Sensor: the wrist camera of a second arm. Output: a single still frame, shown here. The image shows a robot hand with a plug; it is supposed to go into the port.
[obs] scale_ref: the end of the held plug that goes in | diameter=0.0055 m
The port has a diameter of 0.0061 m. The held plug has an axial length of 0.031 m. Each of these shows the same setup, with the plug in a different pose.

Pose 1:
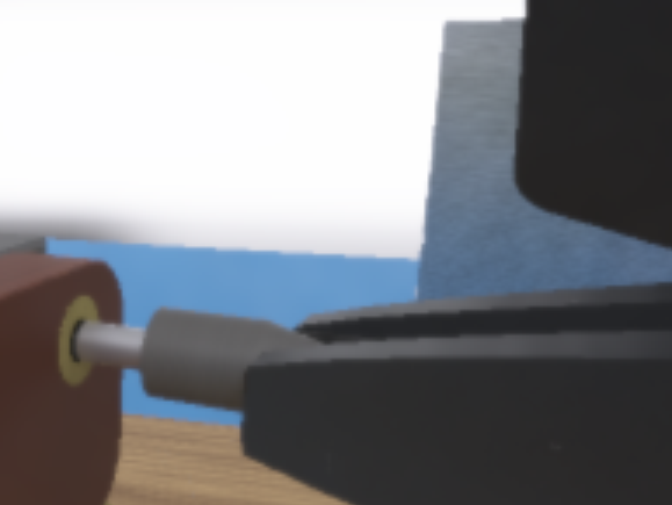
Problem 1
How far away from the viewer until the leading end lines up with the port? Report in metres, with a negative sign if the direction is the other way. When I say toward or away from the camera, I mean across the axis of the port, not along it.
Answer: 0.0000

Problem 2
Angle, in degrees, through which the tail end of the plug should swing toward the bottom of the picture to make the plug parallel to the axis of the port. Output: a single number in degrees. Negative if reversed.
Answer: 0

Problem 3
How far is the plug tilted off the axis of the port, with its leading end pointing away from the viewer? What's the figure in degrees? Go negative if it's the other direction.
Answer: 0

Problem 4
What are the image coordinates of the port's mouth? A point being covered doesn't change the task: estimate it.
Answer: [79, 340]

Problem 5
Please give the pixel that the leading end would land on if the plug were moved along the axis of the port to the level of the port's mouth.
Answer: [79, 340]

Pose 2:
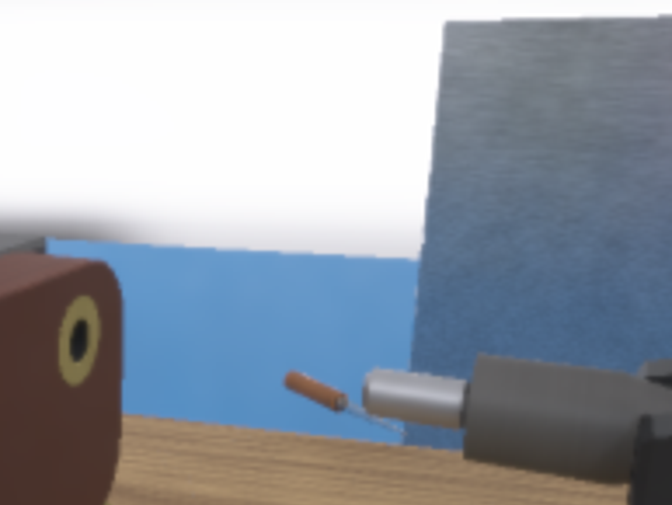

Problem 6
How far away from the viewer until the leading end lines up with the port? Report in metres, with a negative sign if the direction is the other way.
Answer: 0.0009

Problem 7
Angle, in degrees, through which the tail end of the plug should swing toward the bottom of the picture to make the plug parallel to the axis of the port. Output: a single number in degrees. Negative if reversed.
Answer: 0

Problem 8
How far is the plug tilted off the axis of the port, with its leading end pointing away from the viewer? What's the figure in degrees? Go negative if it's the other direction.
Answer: 0

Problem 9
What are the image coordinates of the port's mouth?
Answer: [79, 340]

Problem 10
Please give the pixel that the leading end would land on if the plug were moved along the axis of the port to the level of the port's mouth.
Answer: [75, 346]

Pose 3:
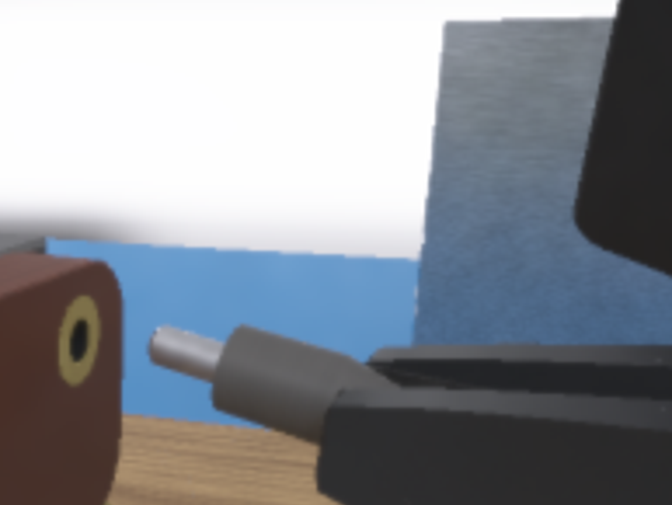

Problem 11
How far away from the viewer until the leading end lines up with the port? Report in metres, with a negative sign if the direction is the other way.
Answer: -0.0059

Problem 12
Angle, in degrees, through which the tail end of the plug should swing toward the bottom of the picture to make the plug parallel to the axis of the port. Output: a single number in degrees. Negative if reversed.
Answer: -9

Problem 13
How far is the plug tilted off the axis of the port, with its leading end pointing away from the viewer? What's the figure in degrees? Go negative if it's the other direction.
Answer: 2

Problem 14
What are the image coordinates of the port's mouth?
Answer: [79, 340]

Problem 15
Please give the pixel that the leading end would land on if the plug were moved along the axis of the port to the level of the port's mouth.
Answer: [98, 334]

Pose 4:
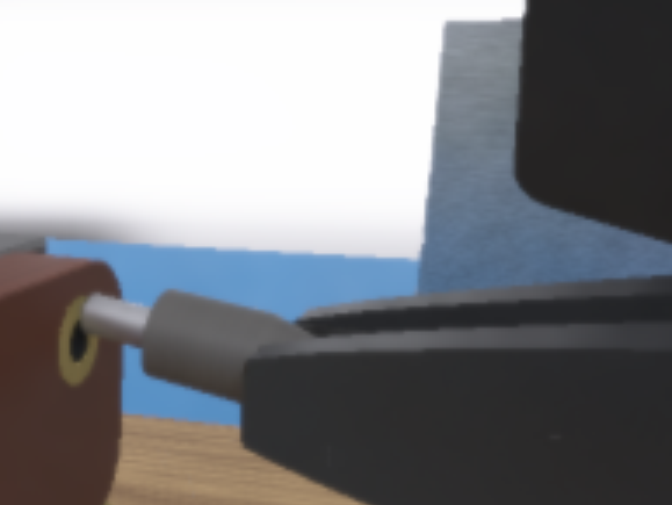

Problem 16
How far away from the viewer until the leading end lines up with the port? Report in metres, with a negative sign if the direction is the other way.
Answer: -0.0003

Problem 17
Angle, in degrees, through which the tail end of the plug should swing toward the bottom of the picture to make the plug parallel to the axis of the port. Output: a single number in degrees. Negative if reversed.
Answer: -7

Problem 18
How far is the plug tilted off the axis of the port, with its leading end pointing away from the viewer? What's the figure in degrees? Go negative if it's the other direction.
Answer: 2

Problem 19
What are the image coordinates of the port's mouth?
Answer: [79, 340]

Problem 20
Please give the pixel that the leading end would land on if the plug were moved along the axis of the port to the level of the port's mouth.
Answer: [84, 312]

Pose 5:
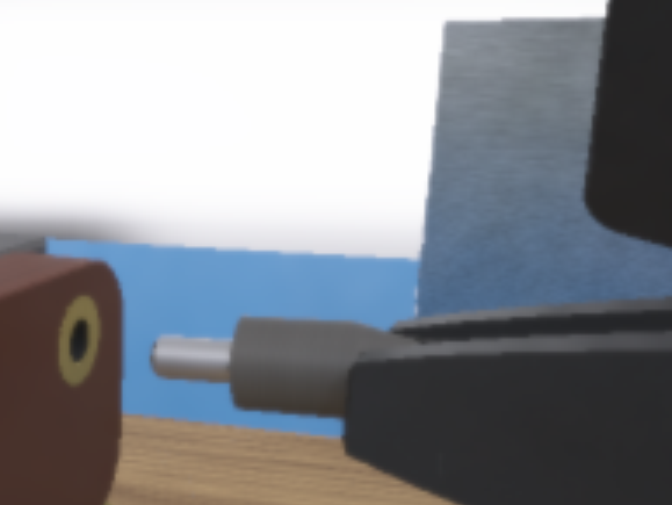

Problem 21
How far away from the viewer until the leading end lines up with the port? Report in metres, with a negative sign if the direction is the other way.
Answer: -0.0010

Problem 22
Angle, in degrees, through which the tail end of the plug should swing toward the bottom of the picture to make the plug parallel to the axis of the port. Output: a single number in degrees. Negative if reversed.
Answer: 4

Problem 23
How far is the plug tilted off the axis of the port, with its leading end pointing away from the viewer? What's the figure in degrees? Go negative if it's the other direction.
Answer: -4

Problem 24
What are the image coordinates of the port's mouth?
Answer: [79, 340]

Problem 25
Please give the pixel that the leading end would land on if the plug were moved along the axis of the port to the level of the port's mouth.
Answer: [81, 345]

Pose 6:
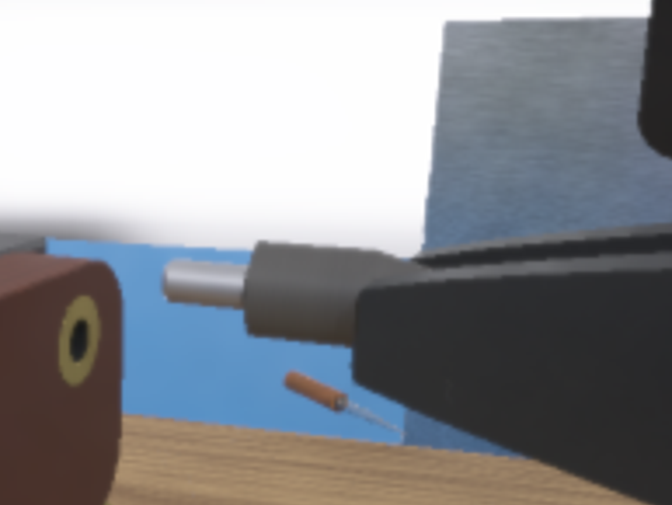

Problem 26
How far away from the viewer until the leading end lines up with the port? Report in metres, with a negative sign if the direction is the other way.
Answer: 0.0019

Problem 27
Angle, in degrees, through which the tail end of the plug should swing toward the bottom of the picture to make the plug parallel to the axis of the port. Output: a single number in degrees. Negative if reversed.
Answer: 1

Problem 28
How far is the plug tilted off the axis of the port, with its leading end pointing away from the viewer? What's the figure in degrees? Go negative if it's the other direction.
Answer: -6

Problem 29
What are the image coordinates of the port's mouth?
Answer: [79, 340]

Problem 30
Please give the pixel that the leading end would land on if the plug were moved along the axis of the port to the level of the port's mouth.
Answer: [82, 271]
